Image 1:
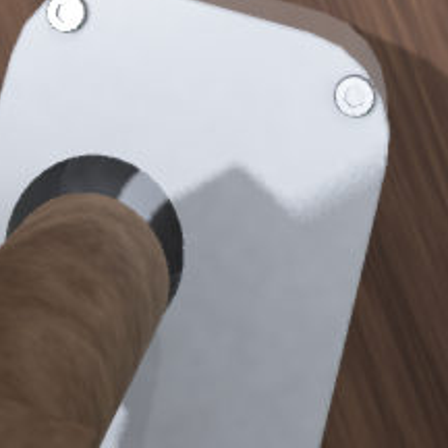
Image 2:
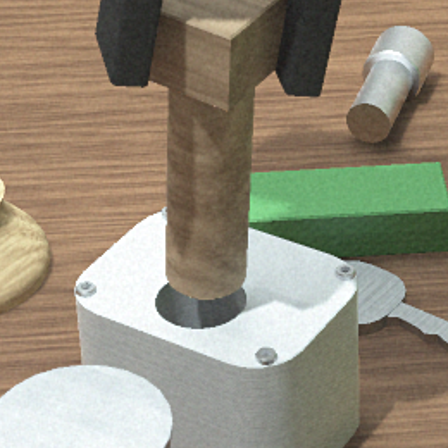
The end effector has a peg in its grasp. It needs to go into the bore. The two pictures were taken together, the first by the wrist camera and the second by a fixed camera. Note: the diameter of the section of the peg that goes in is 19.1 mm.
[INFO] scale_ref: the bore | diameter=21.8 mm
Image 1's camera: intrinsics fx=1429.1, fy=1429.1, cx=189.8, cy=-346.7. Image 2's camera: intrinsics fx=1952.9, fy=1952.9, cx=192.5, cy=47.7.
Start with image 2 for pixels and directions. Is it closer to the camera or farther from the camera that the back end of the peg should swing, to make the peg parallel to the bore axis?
Farther
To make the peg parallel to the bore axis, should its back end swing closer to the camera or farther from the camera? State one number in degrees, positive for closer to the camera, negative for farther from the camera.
-3
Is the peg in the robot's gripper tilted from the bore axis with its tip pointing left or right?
Left
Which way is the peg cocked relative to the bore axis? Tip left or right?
Left
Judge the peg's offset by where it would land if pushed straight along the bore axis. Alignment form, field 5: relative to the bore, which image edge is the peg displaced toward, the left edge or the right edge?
Right edge
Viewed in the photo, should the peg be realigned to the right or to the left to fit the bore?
Left
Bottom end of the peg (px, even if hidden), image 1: [90, 273]
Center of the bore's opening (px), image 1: [93, 250]
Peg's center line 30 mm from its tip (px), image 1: [19, 377]
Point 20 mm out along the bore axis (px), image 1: [57, 292]
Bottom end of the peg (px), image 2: [205, 279]
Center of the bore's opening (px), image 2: [200, 300]
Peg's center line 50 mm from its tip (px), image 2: [210, 104]
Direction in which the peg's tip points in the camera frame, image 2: [-0.02, 0.84, 0.55]
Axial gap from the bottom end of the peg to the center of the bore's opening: 6 mm
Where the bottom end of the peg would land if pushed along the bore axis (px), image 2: [206, 299]
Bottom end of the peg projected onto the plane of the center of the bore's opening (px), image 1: [99, 261]
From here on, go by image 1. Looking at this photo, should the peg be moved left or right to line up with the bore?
It should be moved left.
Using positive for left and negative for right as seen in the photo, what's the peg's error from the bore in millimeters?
-1 mm
